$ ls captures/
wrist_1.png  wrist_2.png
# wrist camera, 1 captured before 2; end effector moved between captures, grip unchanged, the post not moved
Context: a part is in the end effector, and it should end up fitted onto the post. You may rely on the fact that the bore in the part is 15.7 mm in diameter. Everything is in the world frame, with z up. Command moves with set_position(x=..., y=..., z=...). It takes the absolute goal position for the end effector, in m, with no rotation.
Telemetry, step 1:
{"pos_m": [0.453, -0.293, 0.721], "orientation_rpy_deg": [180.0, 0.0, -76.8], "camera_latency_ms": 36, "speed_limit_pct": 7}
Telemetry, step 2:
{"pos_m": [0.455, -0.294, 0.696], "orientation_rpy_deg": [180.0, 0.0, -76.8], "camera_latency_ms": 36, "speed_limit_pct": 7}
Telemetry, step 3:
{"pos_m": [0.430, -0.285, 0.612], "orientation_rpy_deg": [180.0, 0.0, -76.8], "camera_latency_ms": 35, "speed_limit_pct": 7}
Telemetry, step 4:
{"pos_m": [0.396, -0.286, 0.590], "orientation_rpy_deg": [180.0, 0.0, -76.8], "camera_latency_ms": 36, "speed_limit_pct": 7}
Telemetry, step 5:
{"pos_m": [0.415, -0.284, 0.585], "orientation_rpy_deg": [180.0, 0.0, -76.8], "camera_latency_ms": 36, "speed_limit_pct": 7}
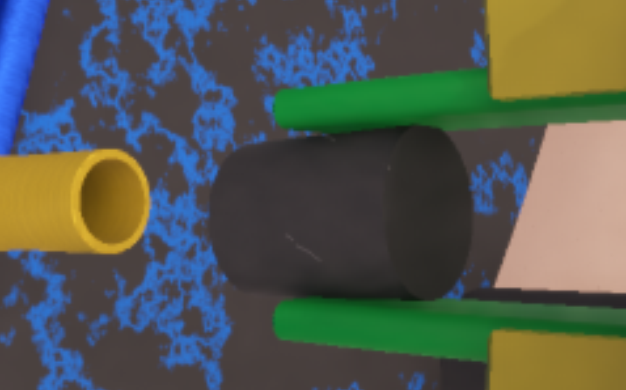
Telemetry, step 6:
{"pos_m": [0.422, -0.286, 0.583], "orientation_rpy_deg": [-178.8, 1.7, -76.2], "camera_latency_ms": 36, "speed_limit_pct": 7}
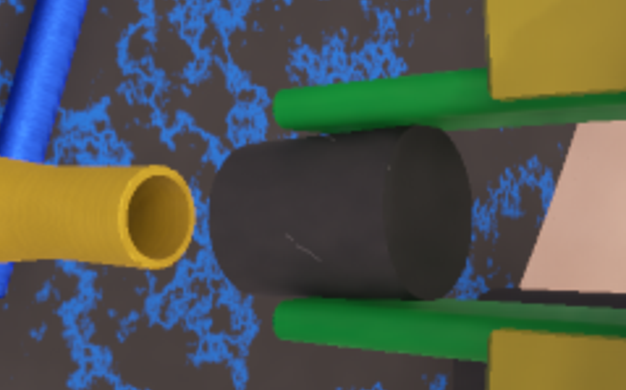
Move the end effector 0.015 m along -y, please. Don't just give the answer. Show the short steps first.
Now at [0.422, -0.286, 0.583]
Move by [0.000, -0.015, 0.000]
x: 0.422 + 0.000 = 0.422
y: -0.286 - 0.015 = -0.301
z: 0.583 + 0.000 = 0.583
Answer: set_position(x=0.422, y=-0.301, z=0.583)
